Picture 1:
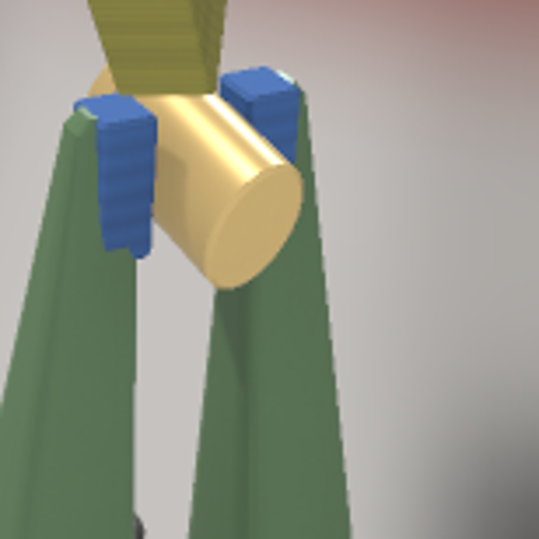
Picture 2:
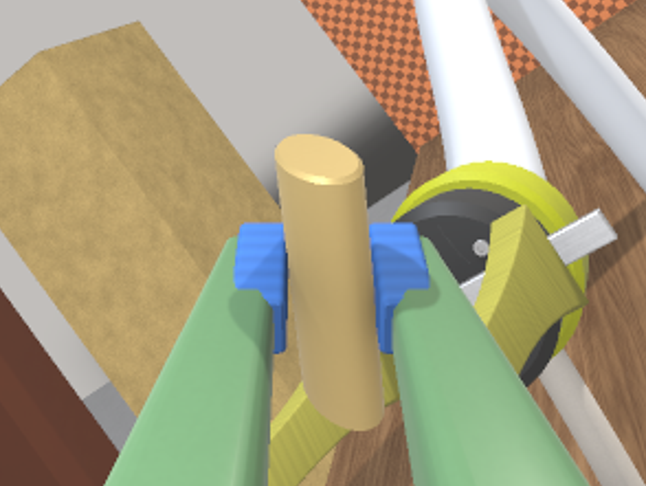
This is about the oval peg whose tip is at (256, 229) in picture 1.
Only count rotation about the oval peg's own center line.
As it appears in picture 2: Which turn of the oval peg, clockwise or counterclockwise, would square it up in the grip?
clockwise

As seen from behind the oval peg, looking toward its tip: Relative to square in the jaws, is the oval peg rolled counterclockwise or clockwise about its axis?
counterclockwise
